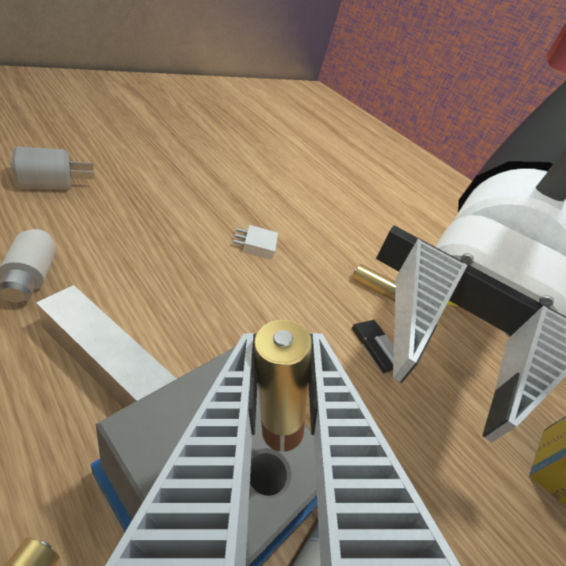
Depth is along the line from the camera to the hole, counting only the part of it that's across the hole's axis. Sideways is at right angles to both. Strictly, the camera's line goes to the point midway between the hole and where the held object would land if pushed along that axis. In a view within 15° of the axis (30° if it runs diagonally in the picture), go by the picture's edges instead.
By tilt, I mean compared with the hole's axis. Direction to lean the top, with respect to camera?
Away from the camera.
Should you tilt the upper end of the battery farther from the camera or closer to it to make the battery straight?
farther
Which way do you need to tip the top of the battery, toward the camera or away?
away
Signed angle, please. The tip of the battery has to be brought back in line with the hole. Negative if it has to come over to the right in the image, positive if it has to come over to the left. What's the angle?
12.9°
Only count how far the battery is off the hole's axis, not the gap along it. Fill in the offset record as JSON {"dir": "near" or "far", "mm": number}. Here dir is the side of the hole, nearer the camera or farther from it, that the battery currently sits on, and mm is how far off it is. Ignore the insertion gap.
{"dir": "far", "mm": 5.7}
